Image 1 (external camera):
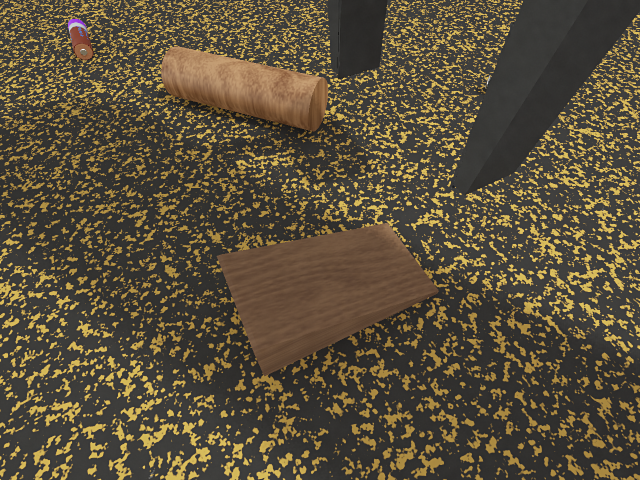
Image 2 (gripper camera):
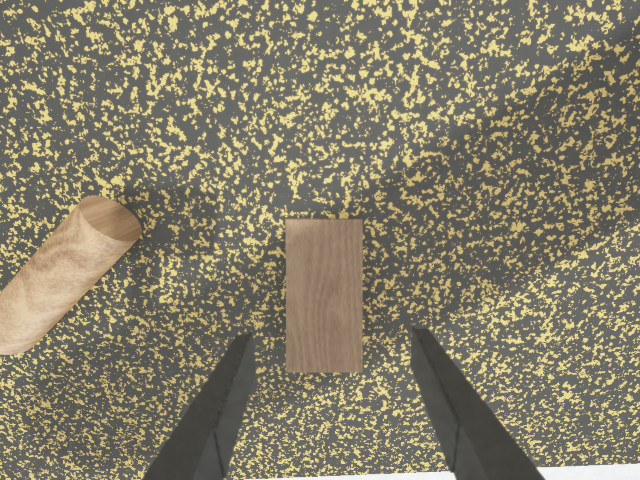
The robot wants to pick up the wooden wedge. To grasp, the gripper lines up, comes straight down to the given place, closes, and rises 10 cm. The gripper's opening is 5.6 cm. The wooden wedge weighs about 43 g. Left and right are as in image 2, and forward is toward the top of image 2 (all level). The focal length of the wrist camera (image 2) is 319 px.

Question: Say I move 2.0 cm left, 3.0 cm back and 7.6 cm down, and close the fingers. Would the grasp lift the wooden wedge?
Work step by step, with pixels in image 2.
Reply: Open fingertips: (251, 312) and (341, 309)
Their height above the table: 1.9 cm
Way in: a finger hits the wooden wedge at (342, 322).
Answer: No.

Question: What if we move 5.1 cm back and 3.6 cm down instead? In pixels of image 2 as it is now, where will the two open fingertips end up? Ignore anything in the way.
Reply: (275, 388) and (383, 384)

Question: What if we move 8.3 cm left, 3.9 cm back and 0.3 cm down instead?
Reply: (61, 423) and (196, 420)

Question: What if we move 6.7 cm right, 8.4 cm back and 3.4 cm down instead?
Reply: (399, 440) and (504, 438)

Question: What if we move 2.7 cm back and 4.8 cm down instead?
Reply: (276, 335) and (382, 331)
